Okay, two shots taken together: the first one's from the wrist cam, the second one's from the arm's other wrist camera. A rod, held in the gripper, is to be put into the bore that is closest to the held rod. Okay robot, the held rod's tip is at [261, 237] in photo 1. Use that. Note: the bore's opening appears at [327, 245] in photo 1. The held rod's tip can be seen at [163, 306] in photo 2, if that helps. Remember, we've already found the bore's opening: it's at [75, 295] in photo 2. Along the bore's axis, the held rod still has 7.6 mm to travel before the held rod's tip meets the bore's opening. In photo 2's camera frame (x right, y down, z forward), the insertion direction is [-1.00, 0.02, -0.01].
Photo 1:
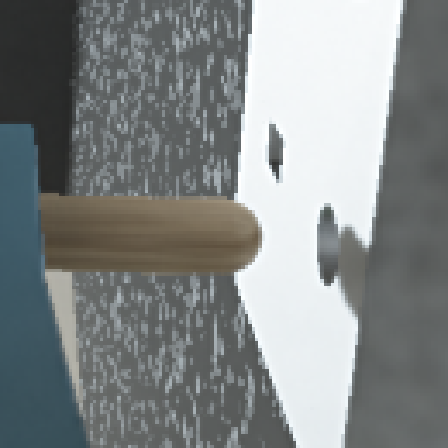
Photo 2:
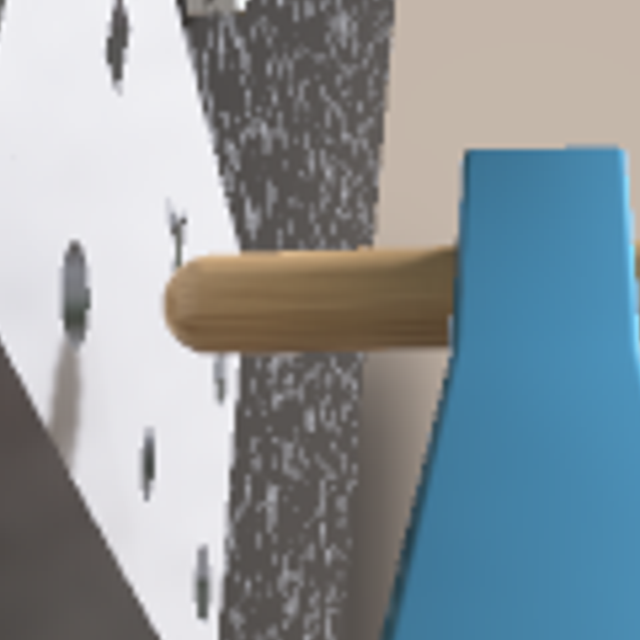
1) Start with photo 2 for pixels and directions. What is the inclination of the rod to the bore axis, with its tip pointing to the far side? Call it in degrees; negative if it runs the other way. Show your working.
If it were straight, the rod would be seen about 78° from end-on
It's seen about 79° from end-on
Its tail end leans 79 - 78 = 1° to the far side, so its tip points to the near side
So: -1
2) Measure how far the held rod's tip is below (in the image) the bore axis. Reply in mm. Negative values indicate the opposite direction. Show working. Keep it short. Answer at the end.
Tip at [163, 306], bore at [75, 295]
Gap along the axis ≈ 7.6 mm
Pushed straight in, it lands at [78, 307]
Its miss has a component of 11.7 px toward the bottom of the picture
Scale that way ≈ 11.69 px/mm
Offset = 11.7 / 11.69 = 1.0 mm
So: +1.0
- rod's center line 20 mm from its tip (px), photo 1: [84, 233]
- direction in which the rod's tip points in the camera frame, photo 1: [1.00, 0.02, -0.04]
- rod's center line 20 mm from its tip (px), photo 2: [396, 299]
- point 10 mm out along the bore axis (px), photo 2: [189, 294]
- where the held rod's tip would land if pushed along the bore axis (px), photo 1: [329, 237]
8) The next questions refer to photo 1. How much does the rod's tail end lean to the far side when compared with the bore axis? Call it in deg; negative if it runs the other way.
+1
